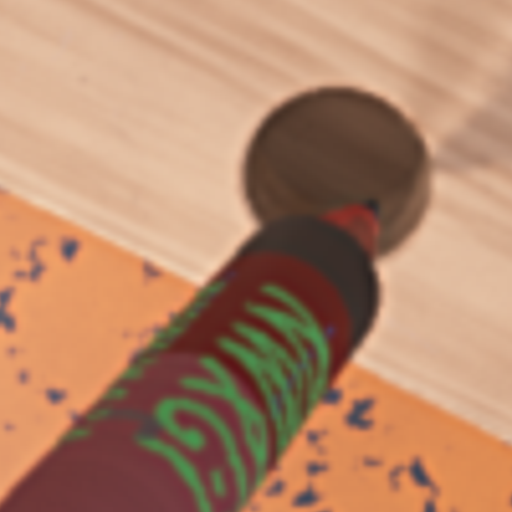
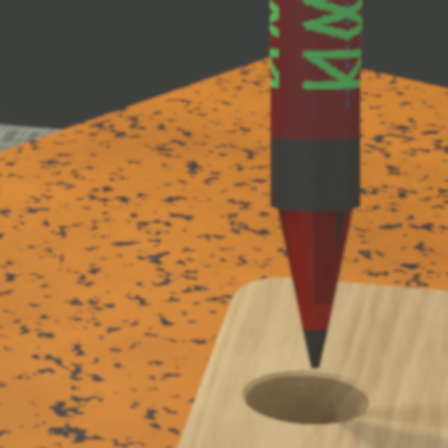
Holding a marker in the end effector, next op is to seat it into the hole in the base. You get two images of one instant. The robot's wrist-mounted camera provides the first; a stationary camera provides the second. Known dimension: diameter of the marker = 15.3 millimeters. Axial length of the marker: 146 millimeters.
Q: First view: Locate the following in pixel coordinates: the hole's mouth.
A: (338, 180)
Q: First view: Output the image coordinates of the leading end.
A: (372, 207)
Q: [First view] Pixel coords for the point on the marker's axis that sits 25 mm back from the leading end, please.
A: (313, 279)
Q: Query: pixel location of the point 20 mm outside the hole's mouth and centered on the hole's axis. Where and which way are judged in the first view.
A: (332, 241)
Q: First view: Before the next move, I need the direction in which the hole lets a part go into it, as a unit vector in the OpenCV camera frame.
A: [0.22, -0.44, 0.87]
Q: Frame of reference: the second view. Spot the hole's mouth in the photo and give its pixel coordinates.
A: (307, 396)
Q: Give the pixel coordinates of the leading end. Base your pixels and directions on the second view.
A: (315, 367)
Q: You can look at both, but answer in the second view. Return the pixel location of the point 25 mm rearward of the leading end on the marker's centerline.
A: (315, 222)
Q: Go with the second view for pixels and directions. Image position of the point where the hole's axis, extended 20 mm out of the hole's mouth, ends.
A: (313, 289)
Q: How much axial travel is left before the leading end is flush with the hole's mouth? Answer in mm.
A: 7 mm
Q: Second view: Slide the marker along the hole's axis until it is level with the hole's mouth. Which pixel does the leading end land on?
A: (313, 406)
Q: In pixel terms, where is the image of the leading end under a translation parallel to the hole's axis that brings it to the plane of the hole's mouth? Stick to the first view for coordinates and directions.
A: (373, 185)
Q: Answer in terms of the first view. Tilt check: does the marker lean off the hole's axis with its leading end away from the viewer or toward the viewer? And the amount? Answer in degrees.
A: 1° away
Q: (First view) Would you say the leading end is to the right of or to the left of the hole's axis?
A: right
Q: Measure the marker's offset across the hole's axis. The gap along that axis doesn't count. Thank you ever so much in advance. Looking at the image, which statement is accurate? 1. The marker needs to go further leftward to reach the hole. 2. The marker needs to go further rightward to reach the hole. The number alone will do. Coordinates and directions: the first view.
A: 1
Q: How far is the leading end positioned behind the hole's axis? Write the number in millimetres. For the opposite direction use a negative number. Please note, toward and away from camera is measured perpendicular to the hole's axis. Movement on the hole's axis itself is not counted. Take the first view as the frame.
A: 0
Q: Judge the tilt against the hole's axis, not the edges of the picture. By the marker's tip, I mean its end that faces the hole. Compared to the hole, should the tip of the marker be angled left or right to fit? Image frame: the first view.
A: Left.
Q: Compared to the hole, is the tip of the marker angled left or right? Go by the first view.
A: Right.
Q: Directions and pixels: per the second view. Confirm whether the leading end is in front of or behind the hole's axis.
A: in front
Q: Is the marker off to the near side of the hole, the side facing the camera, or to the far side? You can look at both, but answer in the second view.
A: near
